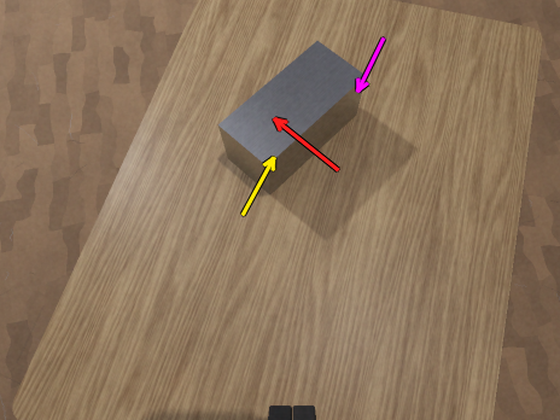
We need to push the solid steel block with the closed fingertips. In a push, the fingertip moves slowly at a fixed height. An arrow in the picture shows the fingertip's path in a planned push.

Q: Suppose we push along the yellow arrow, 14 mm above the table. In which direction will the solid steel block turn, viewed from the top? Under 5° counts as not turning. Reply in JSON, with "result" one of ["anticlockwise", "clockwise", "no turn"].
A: {"result": "no turn"}
